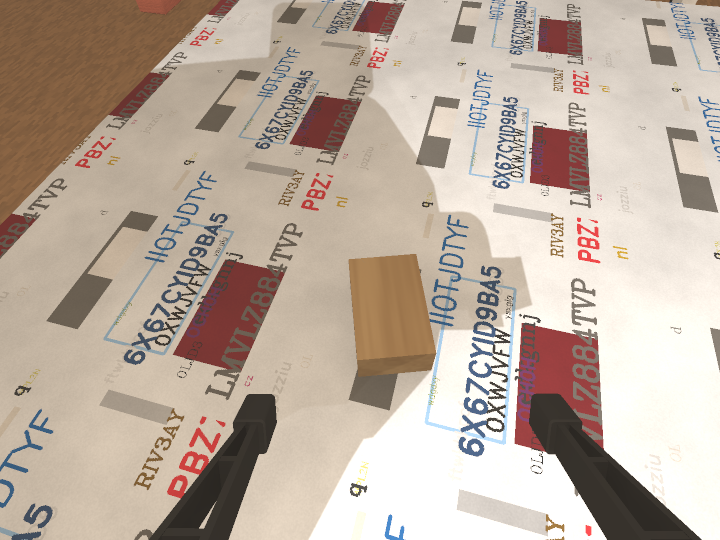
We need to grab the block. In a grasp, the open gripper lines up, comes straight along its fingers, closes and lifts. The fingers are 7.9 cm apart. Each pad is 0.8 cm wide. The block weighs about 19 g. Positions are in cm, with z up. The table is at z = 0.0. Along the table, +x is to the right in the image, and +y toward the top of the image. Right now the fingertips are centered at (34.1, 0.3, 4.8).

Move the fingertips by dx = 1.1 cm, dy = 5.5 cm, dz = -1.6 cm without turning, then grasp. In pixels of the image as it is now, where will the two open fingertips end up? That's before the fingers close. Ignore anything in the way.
(325, 288) and (515, 287)

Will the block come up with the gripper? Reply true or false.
false

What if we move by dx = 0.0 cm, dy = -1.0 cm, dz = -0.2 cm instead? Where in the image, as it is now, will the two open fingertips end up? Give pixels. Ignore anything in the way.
(274, 443) and (534, 444)

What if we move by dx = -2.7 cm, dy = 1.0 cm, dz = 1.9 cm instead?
(177, 355) and (447, 354)

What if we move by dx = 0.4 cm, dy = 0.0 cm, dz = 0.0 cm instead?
(287, 409) and (541, 409)

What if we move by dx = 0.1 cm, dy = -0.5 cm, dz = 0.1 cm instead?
(275, 425) and (536, 425)

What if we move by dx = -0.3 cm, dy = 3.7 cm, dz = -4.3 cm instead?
(295, 356) and (473, 355)

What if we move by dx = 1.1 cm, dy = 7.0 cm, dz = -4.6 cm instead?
(330, 294) and (491, 293)
